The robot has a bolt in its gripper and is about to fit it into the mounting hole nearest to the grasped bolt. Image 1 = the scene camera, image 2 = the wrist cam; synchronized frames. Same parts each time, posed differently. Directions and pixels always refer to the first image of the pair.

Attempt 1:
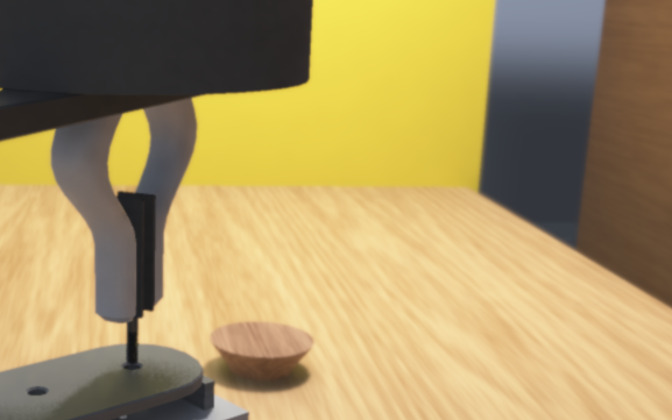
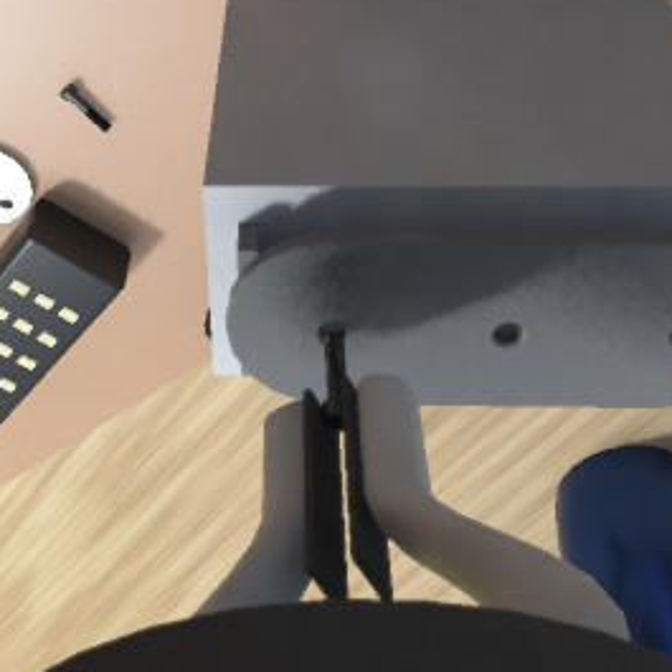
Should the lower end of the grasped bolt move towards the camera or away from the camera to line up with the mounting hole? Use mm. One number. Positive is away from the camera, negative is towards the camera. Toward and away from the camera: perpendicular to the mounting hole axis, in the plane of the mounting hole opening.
0
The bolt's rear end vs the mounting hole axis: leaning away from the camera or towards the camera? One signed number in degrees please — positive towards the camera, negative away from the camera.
0
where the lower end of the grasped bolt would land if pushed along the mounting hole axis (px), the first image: (132, 365)
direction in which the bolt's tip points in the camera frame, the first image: [-0.01, 0.97, 0.24]

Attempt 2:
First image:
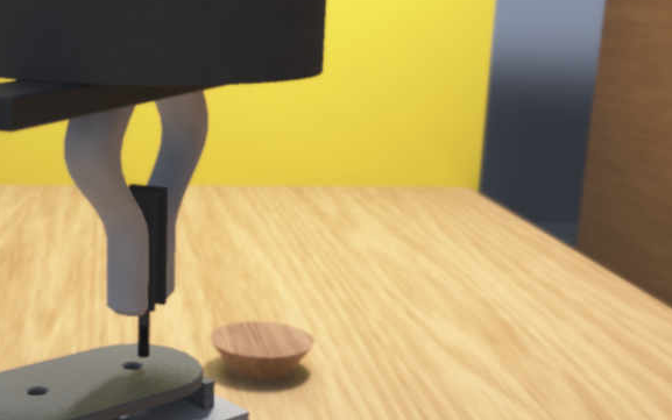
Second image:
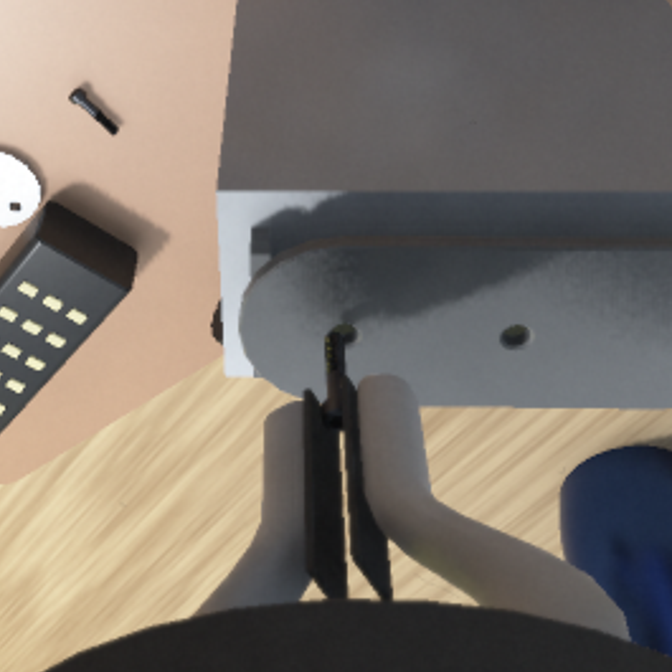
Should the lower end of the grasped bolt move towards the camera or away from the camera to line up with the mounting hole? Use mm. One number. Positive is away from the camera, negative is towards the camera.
1
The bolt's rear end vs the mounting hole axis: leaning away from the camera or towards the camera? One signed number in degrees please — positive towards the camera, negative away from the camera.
0
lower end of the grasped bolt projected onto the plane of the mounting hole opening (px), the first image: (143, 366)
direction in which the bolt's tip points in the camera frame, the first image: [-0.01, 0.97, 0.24]

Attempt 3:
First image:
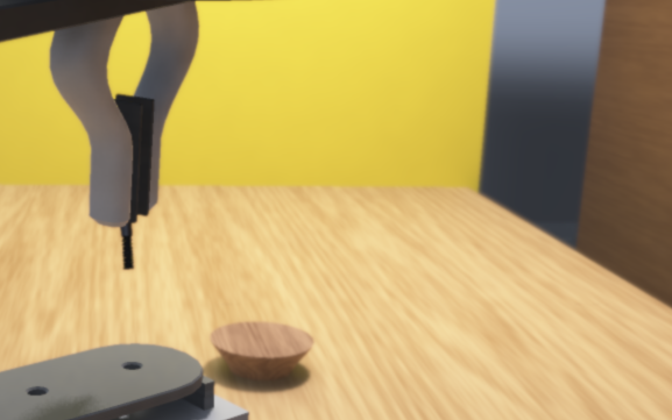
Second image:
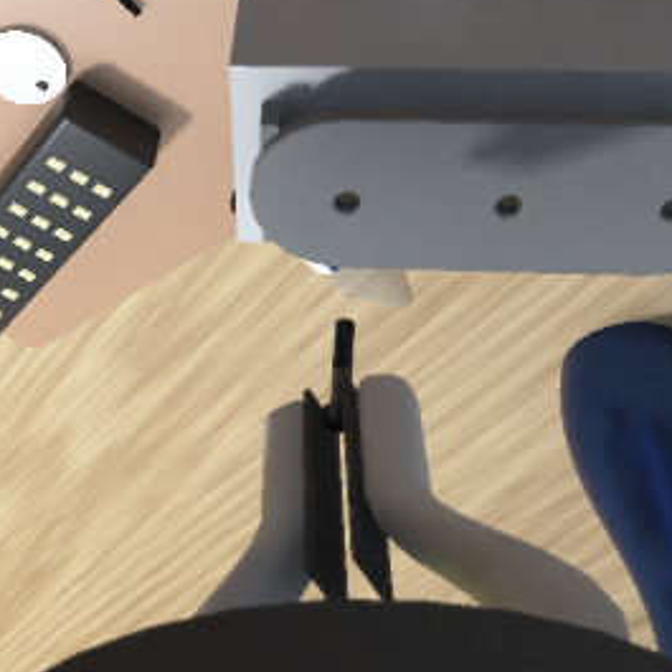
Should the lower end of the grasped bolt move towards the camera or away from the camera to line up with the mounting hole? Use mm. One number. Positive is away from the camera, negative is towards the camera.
-2
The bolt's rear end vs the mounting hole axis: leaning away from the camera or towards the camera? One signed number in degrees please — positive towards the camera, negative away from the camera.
-11
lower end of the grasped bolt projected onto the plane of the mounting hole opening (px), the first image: (128, 361)
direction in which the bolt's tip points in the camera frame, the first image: [0.06, 1.00, 0.05]

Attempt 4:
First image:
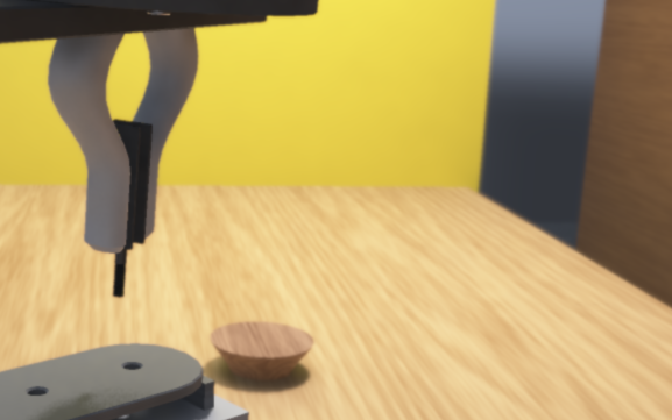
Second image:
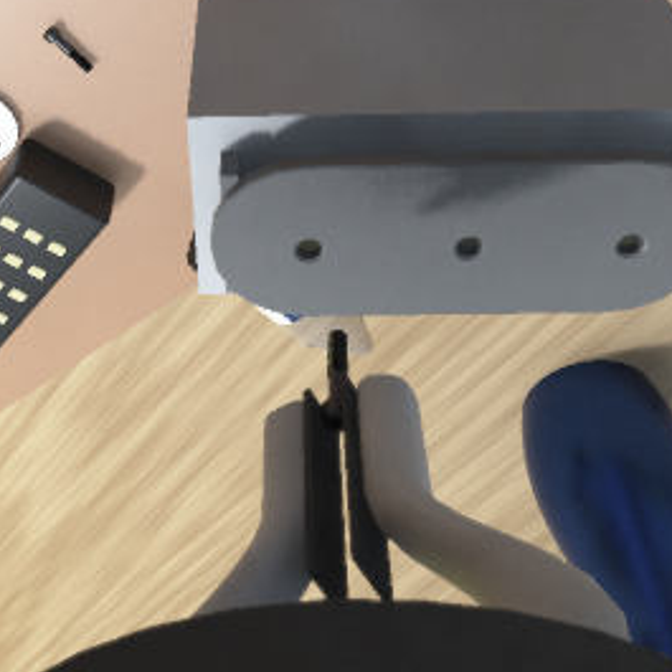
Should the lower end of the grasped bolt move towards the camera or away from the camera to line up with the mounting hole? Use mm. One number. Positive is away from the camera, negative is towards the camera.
1
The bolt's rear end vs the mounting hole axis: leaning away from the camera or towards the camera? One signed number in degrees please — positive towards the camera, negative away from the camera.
-1
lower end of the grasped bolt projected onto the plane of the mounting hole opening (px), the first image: (118, 367)
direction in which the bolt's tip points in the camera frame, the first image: [-0.08, 0.97, 0.22]

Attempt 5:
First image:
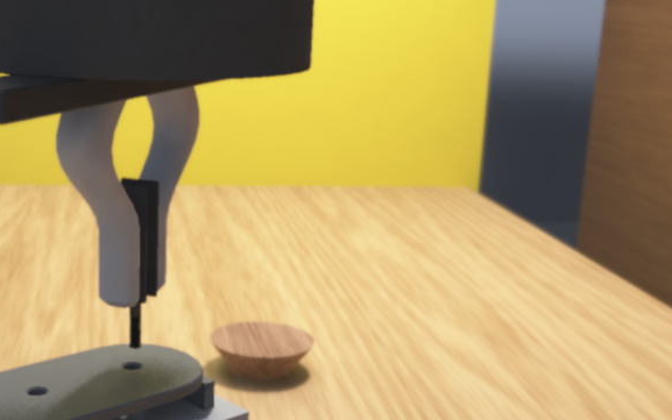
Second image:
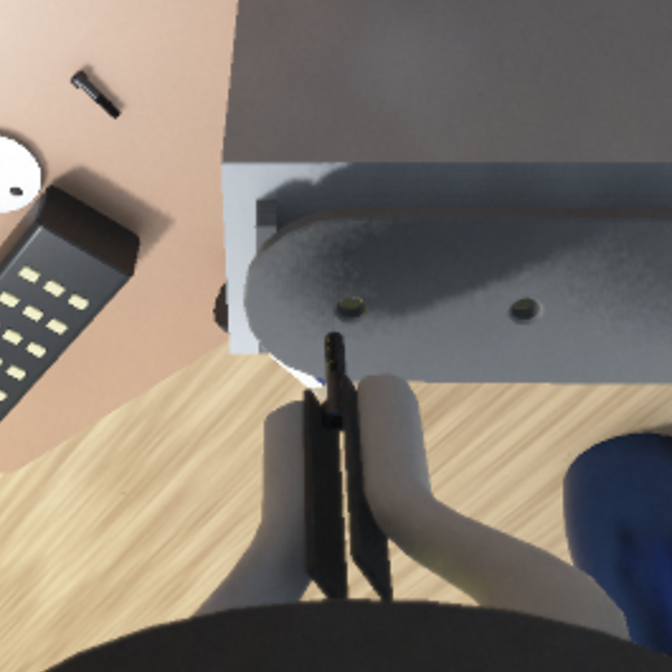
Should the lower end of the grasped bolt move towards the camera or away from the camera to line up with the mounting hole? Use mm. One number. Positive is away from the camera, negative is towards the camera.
-4
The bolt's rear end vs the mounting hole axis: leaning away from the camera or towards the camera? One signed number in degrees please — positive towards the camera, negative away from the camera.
0
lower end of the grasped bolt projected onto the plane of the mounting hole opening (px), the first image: (135, 360)
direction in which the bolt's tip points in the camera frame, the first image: [-0.01, 0.97, 0.24]
